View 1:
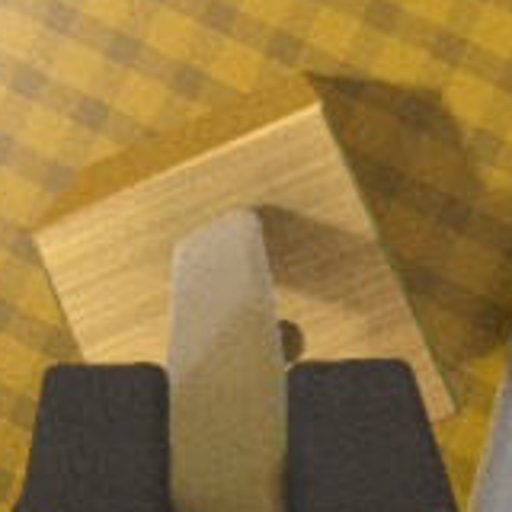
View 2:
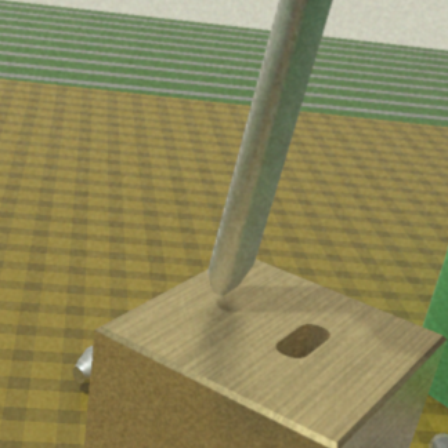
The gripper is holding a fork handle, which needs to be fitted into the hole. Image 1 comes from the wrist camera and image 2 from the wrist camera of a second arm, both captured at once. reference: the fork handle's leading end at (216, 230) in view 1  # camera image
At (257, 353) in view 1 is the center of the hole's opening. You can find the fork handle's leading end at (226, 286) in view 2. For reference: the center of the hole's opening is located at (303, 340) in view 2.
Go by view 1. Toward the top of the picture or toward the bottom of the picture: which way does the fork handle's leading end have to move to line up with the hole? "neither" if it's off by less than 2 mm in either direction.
Down
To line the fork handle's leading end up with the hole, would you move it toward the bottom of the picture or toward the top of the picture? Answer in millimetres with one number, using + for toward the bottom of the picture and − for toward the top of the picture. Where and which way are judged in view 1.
16.5
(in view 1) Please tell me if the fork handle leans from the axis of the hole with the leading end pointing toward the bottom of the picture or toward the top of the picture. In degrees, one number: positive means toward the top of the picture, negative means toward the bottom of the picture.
5
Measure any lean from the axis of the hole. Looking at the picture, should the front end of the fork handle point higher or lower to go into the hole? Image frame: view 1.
lower
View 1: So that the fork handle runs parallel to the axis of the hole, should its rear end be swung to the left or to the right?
Left
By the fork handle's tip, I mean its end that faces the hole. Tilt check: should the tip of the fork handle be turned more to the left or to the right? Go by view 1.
right
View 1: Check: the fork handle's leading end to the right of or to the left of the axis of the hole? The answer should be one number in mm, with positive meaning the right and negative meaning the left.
-5.3
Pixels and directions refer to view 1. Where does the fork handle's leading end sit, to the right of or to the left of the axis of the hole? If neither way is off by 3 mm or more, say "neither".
Left
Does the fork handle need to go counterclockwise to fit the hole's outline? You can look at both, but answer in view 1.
No
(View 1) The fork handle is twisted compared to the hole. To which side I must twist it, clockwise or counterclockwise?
Clockwise
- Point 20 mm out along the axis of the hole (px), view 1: (260, 408)
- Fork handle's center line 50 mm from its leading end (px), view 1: (225, 401)
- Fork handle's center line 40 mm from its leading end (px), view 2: (289, 60)
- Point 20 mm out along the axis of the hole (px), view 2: (330, 230)
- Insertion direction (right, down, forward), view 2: [-0.13, 0.84, 0.53]
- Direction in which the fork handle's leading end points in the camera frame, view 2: [-0.20, 0.79, 0.58]
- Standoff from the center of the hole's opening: 2.5 mm
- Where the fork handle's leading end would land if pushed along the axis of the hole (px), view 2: (223, 299)
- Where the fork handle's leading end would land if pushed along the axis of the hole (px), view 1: (217, 226)
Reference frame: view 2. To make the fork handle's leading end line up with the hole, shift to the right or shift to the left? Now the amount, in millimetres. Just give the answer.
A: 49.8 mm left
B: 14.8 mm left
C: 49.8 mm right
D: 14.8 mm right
D
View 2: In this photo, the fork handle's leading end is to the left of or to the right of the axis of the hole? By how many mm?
Left, 14.8 mm
